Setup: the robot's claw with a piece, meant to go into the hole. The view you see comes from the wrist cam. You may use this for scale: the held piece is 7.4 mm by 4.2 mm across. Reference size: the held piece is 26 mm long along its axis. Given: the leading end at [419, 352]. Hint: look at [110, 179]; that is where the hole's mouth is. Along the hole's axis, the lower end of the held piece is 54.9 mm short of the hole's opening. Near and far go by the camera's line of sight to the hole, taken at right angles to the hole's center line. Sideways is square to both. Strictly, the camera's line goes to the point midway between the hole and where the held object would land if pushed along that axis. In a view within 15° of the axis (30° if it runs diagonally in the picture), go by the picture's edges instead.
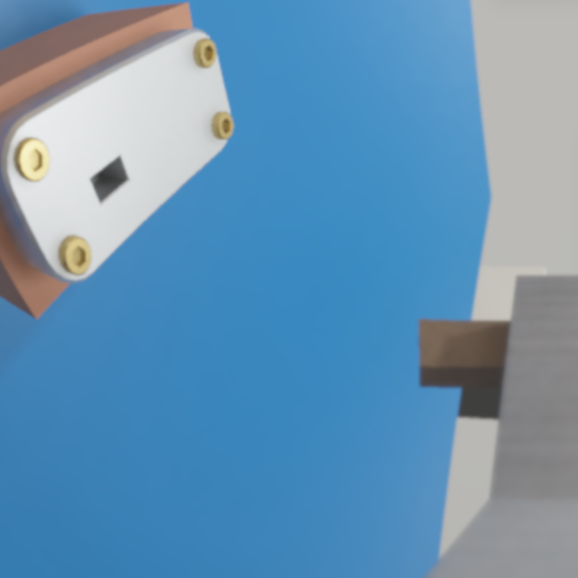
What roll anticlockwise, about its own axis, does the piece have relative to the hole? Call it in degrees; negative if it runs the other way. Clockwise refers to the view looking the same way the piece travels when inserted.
-1.2
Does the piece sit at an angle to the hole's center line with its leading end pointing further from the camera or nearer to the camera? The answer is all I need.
Nearer
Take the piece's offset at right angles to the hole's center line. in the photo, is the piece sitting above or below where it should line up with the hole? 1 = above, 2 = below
2
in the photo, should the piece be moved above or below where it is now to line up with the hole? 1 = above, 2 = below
1
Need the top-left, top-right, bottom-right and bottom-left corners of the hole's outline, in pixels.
[90, 179], [119, 156], [128, 180], [100, 203]
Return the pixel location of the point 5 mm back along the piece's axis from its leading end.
[461, 353]
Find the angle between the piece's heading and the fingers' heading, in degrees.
102.5
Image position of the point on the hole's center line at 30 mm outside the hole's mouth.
[244, 200]
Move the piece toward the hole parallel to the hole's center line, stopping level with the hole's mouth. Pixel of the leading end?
[105, 281]
